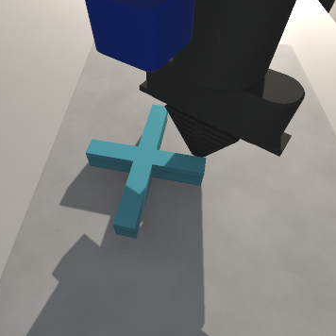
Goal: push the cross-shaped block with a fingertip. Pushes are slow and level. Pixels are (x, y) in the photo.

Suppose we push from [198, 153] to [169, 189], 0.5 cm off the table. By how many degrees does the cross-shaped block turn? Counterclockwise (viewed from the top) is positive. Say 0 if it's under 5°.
-32
